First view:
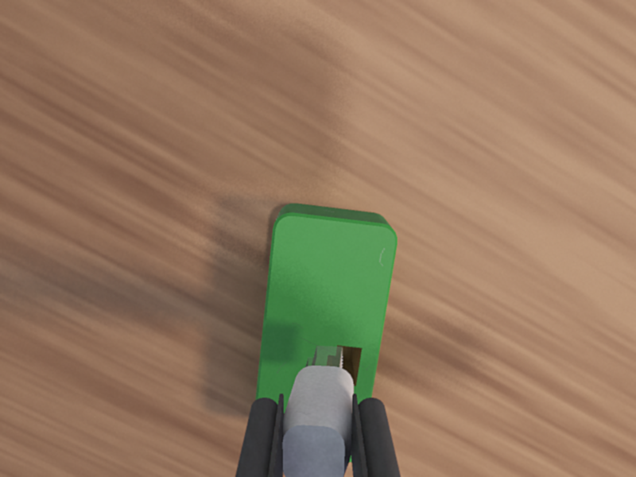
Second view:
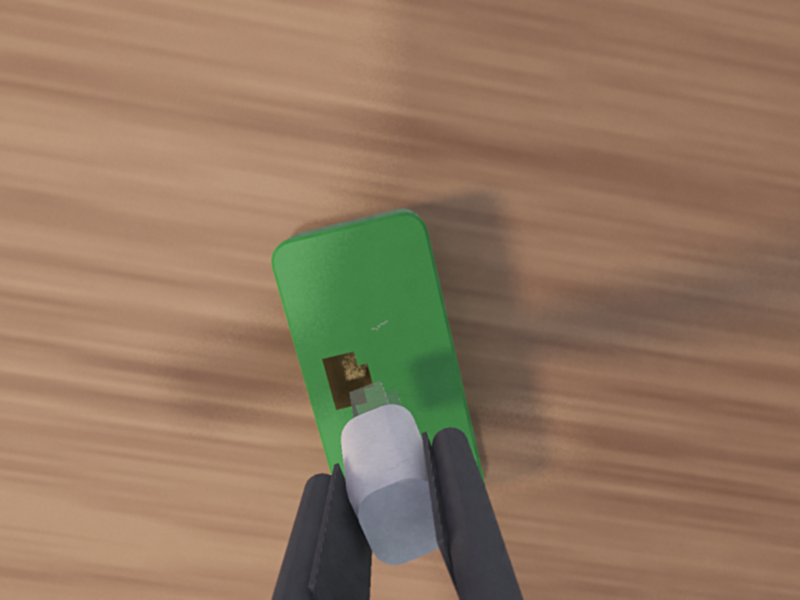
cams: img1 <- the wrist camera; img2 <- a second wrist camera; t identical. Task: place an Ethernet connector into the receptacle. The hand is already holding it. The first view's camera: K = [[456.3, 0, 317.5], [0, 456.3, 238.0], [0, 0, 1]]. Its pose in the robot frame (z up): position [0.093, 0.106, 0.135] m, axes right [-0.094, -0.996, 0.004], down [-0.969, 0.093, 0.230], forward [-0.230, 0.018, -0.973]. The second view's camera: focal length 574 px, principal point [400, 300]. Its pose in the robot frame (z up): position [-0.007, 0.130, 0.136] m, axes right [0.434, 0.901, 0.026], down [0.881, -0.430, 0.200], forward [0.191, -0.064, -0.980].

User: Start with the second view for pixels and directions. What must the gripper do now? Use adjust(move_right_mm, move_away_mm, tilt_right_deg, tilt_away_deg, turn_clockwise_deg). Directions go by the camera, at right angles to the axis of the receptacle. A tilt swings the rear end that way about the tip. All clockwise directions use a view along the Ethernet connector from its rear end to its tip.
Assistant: adjust(-7.0, -2.0, -7, -1, 7)
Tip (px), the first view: [329, 366]
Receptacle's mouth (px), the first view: [346, 365]
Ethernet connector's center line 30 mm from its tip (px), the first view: [317, 433]
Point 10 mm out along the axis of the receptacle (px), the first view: [349, 385]
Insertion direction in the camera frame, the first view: [0.00, -0.23, 0.97]
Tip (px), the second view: [375, 410]
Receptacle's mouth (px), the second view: [344, 381]
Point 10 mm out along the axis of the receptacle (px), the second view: [341, 397]
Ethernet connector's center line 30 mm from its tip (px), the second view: [396, 492]
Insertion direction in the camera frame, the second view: [-0.03, -0.20, 0.98]
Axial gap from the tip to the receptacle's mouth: 9.7 mm
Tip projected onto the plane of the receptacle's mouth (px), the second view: [375, 393]
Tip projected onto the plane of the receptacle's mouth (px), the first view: [328, 349]
